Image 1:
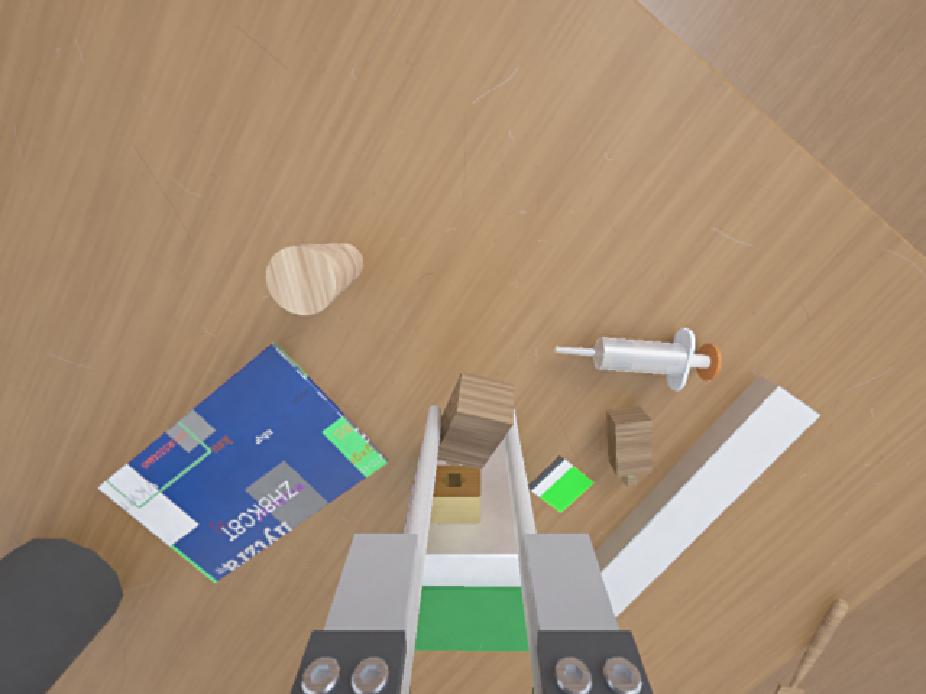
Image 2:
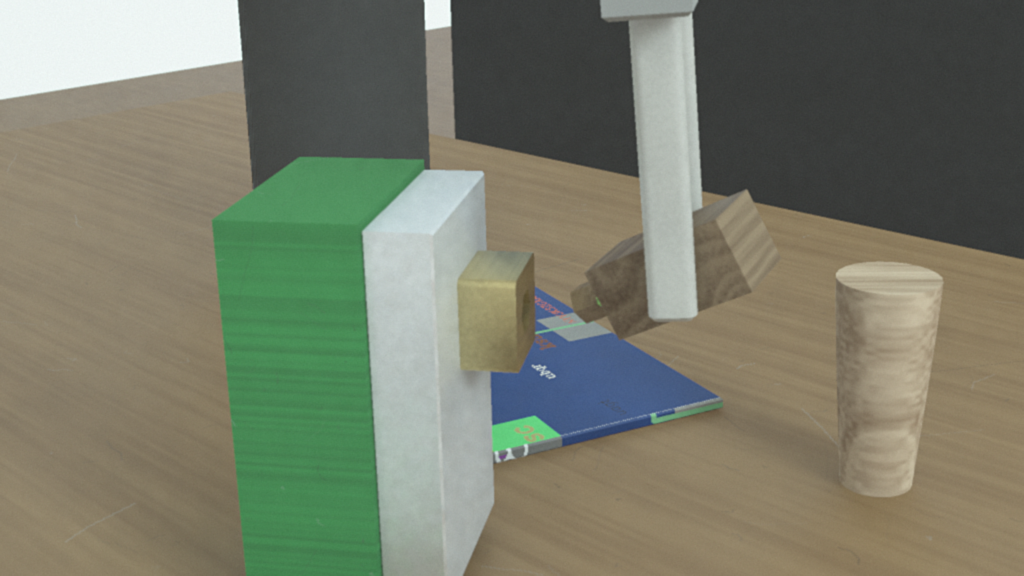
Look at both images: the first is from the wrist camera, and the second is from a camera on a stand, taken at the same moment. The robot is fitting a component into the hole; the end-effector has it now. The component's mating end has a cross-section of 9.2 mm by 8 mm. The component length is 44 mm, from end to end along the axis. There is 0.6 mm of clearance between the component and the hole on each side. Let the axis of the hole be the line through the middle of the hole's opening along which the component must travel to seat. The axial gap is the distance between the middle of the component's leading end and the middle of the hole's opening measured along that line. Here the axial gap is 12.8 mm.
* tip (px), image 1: (452, 457)
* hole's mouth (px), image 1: (453, 480)
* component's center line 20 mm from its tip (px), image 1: (466, 432)
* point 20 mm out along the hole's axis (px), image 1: (453, 438)
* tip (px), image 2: (581, 304)
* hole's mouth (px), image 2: (526, 311)
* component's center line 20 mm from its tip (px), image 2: (654, 276)
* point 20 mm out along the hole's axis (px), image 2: (613, 315)
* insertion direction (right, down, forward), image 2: [-0.98, -0.04, 0.19]
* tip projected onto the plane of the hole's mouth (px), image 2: (525, 302)
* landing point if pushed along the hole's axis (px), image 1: (453, 483)

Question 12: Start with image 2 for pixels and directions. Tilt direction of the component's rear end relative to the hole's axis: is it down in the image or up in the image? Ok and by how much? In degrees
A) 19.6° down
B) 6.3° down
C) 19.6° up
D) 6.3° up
C

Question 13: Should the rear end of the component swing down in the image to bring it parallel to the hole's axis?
yes

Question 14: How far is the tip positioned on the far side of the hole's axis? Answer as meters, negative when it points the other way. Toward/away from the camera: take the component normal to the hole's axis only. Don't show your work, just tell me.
-0.0007

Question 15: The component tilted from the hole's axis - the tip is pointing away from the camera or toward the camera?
away

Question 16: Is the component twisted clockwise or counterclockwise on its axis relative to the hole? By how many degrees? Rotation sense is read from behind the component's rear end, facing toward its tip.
0.3° counterclockwise

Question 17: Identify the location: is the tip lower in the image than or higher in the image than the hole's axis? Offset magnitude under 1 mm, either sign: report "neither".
higher

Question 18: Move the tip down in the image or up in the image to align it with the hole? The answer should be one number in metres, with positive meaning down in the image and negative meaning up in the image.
0.0021

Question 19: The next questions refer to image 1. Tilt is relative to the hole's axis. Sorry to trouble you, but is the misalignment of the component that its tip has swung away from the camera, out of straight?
Yes
